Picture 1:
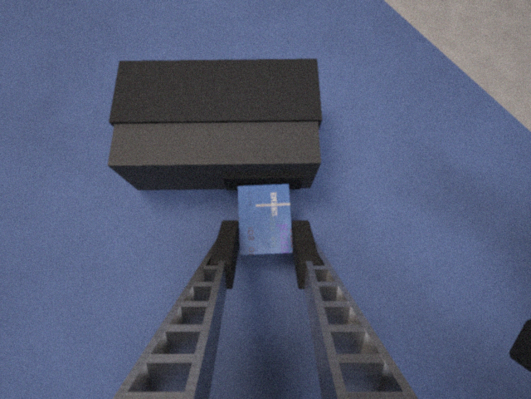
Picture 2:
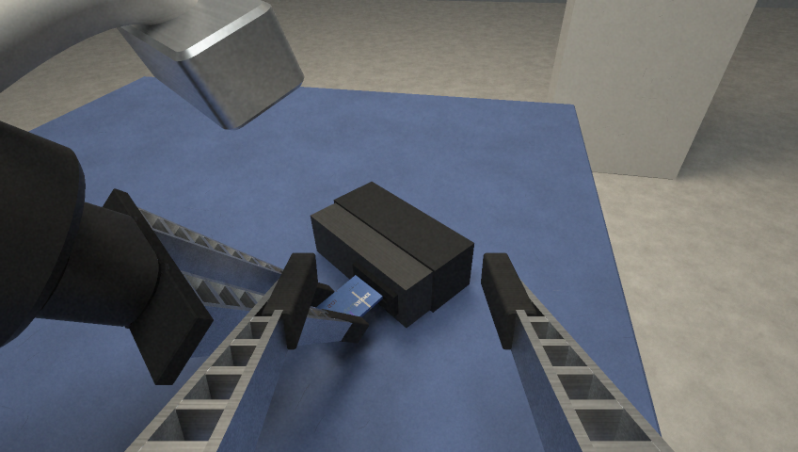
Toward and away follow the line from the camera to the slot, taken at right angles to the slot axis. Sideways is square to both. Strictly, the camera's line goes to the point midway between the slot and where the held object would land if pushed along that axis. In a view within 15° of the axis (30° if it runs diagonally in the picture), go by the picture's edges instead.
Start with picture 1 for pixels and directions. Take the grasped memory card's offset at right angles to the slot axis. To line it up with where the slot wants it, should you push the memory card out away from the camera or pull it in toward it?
Push out
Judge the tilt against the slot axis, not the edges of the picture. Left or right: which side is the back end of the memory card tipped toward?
Right
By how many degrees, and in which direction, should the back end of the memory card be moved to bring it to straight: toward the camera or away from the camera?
9°, toward the camera
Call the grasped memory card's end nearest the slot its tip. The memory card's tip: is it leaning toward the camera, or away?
toward
